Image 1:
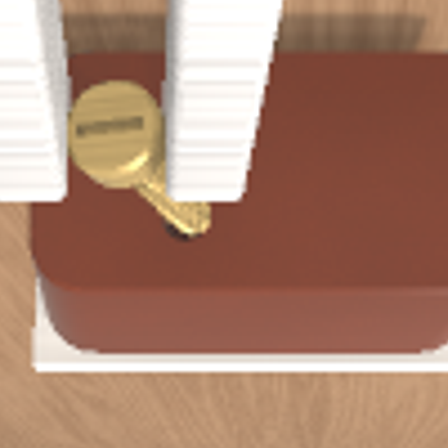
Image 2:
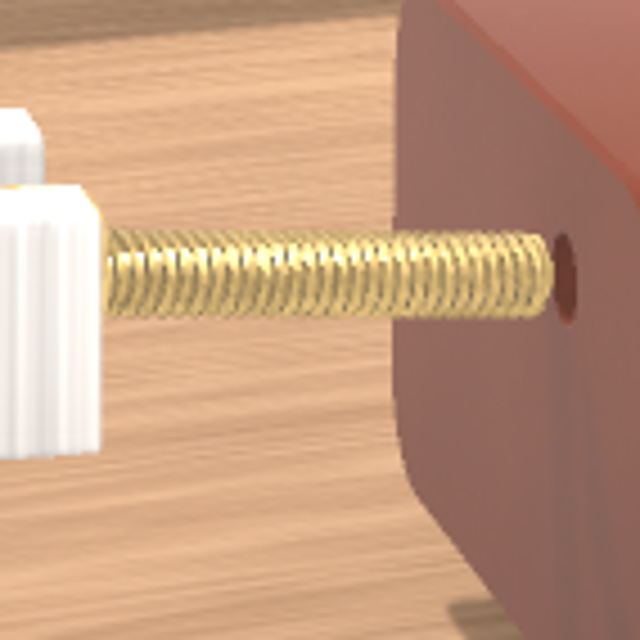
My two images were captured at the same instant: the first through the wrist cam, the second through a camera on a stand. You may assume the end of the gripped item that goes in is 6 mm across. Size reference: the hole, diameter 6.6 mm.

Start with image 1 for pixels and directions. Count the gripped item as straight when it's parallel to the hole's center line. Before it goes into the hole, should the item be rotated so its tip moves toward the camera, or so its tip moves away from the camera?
It should be rotated so its tip moves toward the camera.
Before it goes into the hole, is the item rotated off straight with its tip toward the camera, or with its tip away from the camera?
It's rotated with its tip away from the camera.
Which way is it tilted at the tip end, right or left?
right
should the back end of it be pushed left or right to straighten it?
right
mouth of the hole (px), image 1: (184, 220)
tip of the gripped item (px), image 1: (192, 215)
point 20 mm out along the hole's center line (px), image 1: (190, 161)
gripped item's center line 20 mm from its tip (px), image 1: (158, 178)
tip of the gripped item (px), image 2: (532, 275)
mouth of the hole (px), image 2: (564, 278)
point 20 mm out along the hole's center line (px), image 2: (281, 297)
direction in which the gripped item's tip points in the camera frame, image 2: [0.83, 0.08, 0.55]
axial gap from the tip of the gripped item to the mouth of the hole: 2.0 mm
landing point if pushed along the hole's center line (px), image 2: (560, 273)
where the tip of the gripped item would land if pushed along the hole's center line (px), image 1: (192, 220)
